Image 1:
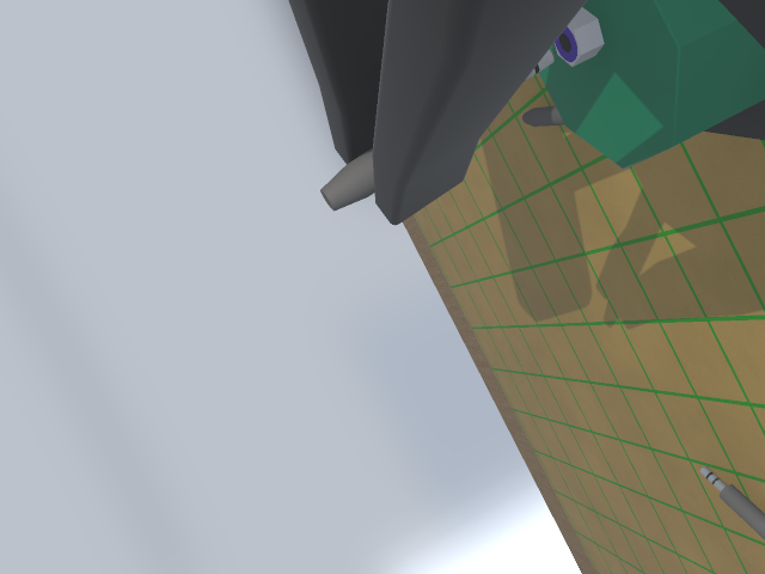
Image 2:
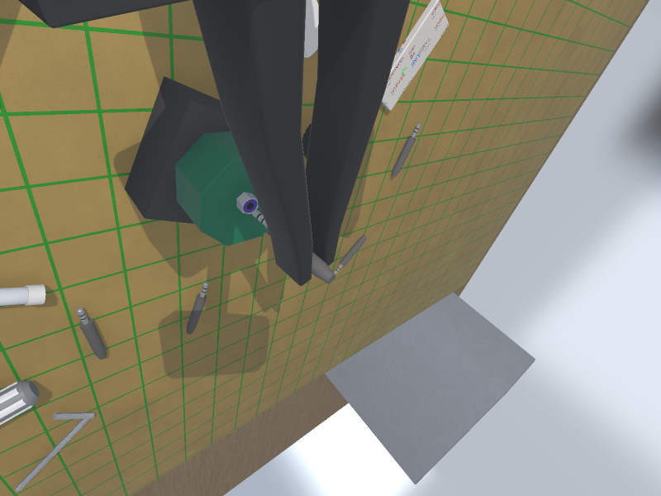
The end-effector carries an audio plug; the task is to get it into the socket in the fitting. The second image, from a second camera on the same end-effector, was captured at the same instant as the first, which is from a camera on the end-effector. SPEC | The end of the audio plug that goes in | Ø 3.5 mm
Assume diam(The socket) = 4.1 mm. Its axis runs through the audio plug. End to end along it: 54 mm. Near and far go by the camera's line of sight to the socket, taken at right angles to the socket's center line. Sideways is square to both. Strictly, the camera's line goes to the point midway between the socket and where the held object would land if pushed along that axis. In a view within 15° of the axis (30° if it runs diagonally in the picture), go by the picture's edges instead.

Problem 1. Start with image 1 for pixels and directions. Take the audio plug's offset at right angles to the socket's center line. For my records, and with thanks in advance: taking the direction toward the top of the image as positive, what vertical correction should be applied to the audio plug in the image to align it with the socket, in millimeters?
+0.7 mm
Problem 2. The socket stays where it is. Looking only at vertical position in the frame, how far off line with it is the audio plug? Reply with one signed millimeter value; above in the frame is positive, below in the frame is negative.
-0.7 mm
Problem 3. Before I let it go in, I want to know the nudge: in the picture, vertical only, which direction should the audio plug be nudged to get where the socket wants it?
Up
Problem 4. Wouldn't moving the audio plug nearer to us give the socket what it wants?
Yes
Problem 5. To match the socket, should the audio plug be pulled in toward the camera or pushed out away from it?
Pulled in
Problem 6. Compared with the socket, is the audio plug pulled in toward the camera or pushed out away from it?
Pushed out
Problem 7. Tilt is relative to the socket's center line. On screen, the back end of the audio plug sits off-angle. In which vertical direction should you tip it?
Up
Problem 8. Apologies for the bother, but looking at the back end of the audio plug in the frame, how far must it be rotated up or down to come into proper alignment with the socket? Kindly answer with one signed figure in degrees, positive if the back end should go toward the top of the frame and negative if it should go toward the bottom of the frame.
+7°
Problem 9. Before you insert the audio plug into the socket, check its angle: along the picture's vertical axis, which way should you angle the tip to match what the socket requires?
Down
